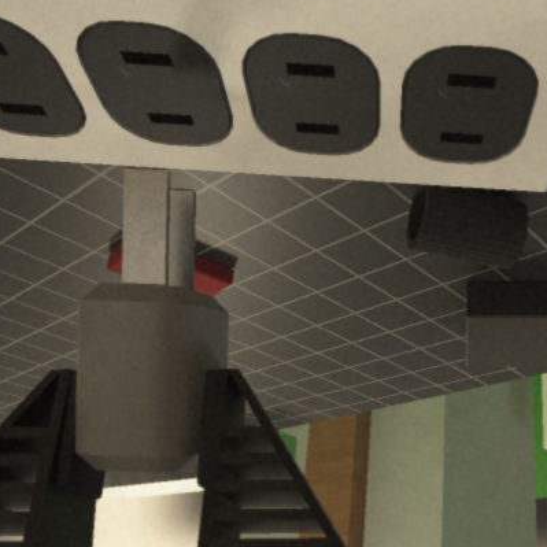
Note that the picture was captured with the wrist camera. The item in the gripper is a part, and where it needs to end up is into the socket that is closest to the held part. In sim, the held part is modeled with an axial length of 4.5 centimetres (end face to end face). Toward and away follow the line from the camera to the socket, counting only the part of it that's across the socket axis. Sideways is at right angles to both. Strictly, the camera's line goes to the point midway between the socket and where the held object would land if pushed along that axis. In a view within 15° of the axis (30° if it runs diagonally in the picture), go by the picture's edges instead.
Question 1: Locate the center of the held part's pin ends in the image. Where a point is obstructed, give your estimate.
(162, 179)
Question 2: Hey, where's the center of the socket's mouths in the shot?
(159, 90)
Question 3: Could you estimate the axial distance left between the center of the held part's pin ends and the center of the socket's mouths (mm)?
12.8
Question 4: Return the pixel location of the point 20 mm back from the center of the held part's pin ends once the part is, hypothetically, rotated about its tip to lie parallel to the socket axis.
(140, 292)
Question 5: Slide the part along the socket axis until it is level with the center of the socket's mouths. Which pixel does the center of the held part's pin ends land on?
(175, 113)
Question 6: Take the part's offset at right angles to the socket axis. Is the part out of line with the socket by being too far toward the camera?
No
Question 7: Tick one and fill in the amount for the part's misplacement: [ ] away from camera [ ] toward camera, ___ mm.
Away from camera, 4.2 mm
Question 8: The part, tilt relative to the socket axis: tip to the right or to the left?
left
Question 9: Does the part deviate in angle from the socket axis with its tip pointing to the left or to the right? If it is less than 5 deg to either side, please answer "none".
left
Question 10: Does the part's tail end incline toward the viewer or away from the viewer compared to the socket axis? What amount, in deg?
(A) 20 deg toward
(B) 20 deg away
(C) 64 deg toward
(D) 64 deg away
B
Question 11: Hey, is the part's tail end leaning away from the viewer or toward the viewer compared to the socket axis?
away
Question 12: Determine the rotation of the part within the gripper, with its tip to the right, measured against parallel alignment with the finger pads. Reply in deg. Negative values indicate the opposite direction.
+2
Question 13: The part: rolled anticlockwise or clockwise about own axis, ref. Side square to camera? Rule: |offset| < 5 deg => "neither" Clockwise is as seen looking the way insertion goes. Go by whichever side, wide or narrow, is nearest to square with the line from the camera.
anticlockwise
